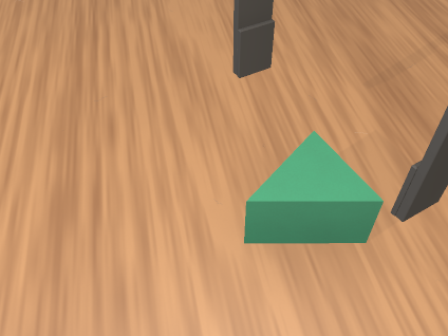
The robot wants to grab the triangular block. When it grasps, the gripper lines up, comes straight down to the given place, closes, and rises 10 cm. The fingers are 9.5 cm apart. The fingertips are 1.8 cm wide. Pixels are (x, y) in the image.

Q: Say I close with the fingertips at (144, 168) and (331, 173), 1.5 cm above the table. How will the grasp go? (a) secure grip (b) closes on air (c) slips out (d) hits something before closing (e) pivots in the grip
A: d
